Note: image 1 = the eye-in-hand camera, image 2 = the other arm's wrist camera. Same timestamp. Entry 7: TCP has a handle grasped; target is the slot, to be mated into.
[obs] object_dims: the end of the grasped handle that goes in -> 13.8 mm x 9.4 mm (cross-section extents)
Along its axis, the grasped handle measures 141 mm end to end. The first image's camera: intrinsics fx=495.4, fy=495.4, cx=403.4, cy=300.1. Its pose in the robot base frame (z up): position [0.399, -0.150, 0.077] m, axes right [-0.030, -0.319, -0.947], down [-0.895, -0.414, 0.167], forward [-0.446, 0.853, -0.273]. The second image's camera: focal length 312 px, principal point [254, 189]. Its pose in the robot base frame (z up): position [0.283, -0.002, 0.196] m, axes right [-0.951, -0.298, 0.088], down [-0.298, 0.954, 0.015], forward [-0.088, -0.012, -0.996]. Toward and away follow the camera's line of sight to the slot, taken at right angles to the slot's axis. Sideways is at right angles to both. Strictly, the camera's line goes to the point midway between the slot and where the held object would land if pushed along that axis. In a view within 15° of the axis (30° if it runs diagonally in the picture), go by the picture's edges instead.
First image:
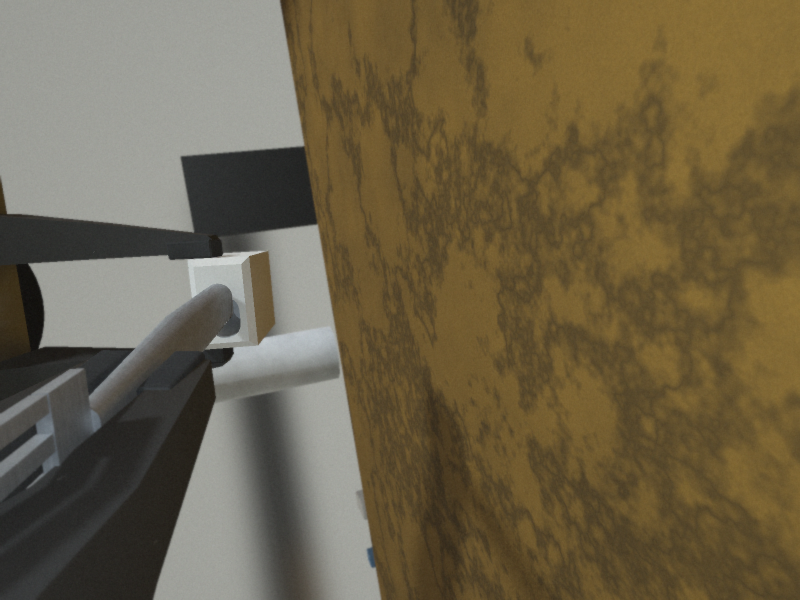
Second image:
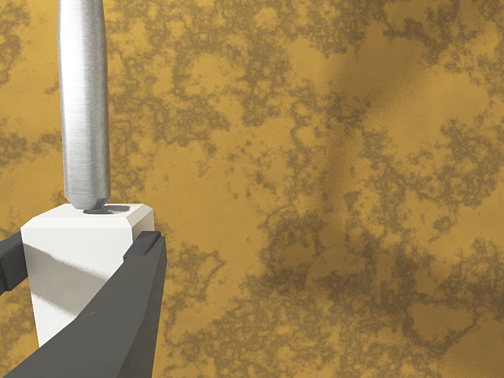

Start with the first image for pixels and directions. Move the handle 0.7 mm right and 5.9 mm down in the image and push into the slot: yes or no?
No. Swing the handle's rear end 3 degrees left and 2 degrees up in the image, pivoting on its leading end. Roll it 2 degrees counterclockwise, as seen from its rear end. Then make that move, and slide it straight in.

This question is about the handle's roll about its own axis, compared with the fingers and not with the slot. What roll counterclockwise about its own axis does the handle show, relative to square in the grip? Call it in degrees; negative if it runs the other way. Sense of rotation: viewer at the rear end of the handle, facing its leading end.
1

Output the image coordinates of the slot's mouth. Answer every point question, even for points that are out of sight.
[224, 317]

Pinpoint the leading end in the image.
[220, 301]

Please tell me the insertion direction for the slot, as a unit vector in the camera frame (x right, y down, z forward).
[-0.11, -0.15, 0.98]

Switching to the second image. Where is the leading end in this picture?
[88, 207]

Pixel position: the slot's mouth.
[107, 209]

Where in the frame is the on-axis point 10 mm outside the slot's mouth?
[104, 179]

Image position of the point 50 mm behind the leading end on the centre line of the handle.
[82, 46]

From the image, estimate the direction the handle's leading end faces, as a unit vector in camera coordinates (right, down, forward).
[-0.05, 0.99, 0.15]

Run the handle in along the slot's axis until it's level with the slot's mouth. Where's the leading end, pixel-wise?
[89, 210]

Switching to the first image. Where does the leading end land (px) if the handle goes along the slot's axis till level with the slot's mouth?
[221, 301]

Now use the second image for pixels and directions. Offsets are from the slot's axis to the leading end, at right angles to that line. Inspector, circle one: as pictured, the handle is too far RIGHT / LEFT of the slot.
Left

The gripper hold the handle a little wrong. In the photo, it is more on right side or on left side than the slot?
Left side

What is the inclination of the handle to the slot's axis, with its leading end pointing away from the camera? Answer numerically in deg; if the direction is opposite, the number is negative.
-2

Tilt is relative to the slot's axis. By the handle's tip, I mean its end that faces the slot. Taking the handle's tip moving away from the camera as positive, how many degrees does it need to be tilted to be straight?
2°
